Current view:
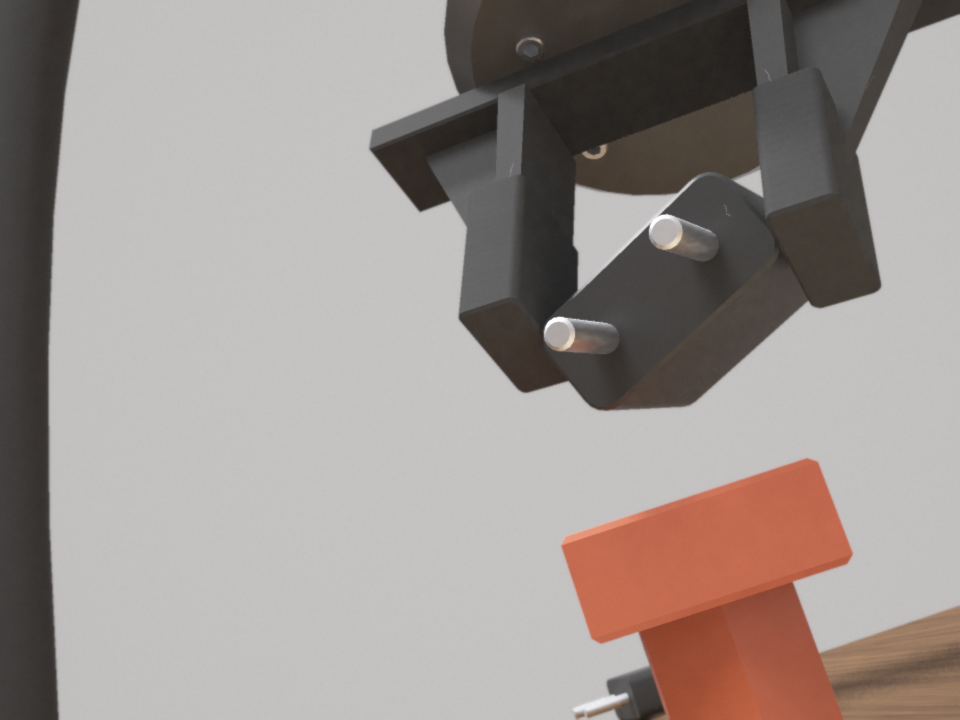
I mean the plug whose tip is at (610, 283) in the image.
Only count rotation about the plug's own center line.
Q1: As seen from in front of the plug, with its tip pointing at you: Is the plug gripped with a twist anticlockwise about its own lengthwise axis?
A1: Yes
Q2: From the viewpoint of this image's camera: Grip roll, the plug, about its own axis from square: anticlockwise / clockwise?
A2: Anticlockwise
